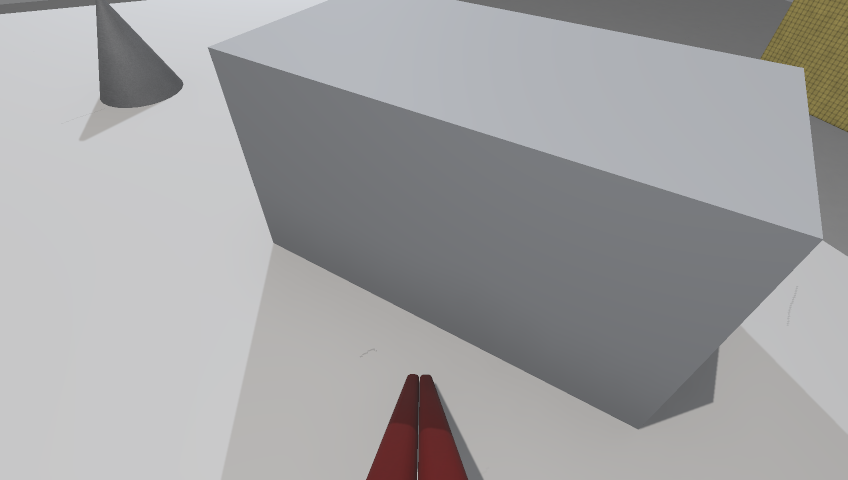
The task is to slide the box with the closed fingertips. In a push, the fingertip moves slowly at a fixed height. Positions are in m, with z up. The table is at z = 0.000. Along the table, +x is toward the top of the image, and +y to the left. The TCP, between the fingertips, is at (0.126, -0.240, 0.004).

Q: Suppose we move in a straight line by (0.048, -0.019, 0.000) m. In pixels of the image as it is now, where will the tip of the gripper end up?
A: (463, 281)

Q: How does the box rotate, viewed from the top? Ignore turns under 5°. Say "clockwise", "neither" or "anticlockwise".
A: neither

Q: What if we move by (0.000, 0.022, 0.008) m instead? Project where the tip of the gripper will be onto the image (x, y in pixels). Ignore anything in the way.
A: (357, 373)

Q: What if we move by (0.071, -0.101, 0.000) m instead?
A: (628, 247)

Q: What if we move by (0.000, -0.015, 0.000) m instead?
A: (460, 384)

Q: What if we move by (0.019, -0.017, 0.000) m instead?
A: (462, 338)

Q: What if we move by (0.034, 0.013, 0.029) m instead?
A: (385, 260)
